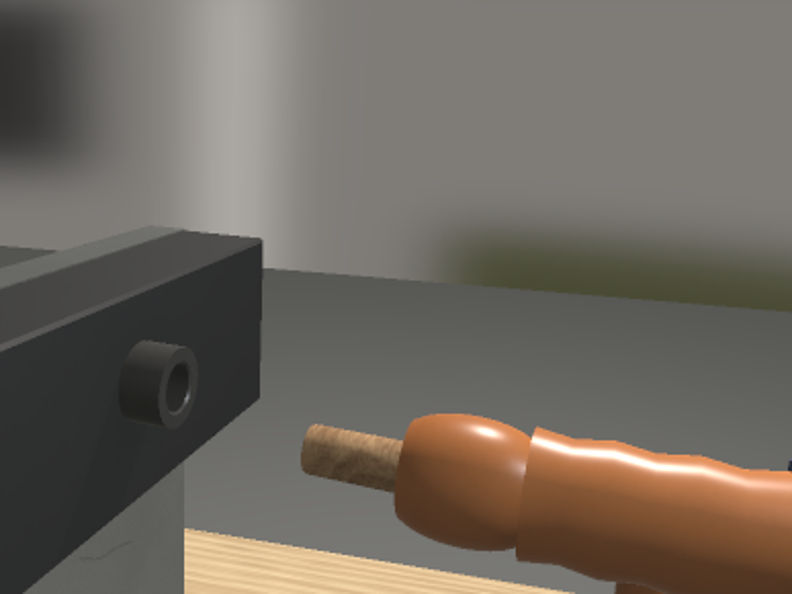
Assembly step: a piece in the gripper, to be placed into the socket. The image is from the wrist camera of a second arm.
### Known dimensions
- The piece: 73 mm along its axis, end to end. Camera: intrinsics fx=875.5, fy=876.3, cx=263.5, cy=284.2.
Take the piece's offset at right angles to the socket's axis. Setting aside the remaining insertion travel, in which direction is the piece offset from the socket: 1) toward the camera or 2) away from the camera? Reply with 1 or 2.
2
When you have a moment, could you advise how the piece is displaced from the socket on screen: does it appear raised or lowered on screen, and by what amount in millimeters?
Lowered, 5.2 mm
